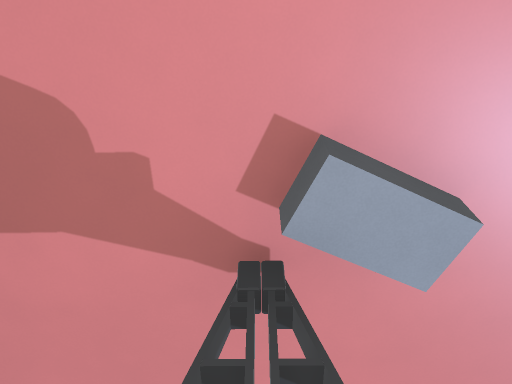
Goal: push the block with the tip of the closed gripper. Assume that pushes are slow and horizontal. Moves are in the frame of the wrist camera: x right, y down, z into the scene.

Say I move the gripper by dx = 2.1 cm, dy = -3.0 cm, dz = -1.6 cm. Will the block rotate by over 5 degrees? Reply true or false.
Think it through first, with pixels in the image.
The push goes from (260, 272) to (327, 189).
In the image, it goes mostly up.
The center of mass is at (374, 215). Projected to the push's height, it's at (372, 210).
The push's line passes left of the center of mass.
Pushing up, left of the center of mass, turns it clockwise.
Answer: true
